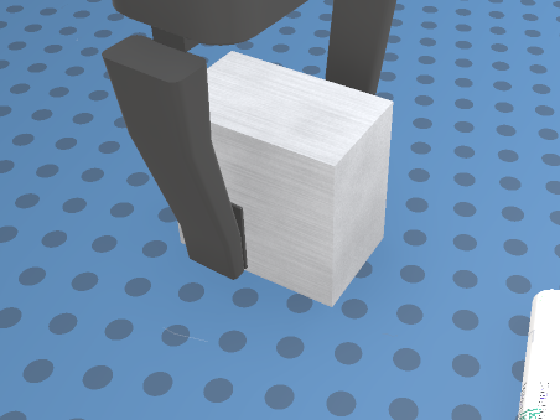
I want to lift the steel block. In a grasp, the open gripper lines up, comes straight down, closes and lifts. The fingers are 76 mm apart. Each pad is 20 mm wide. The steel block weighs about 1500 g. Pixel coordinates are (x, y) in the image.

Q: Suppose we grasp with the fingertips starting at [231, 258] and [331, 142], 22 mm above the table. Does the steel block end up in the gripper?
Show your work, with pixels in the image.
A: Way in: clear.
The fingers overlap it by 43 mm from their tips.
Width at the pads: 42 mm
Once gripped, the pads press on it head-on.
Weight: about 1500 g
Center of mass: [280, 176], 1 mm horizontally from the middle of where it's gripped
The pads can hold that.
Answer: Yes
